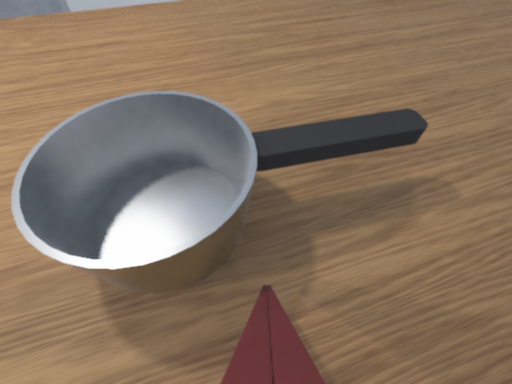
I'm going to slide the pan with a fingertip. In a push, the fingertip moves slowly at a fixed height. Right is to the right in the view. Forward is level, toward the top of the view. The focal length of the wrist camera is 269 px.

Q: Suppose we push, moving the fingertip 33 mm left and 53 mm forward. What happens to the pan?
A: It slides, and turns counterclockwise by about 10° (seen from above).

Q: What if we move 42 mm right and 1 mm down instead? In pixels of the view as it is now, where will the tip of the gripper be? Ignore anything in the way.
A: [336, 290]

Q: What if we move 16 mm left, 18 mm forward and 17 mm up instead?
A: [238, 247]

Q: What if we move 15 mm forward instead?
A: [265, 265]

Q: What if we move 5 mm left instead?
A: [257, 289]

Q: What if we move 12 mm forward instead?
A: [265, 269]
